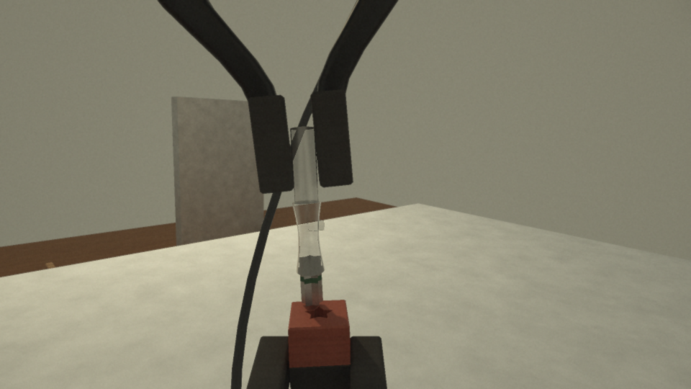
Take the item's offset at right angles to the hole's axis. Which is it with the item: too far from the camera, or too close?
Too far from the camera, 4.1 mm.
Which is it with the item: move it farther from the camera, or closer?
Move it closer to the camera, 4.1 mm.
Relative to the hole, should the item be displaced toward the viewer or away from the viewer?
Toward the viewer
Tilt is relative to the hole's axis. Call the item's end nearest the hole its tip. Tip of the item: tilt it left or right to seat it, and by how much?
Left by 2°
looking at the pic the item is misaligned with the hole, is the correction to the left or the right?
to the right
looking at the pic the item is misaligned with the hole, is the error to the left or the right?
to the left
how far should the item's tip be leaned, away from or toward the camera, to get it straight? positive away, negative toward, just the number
+7°
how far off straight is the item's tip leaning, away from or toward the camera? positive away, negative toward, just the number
-7°
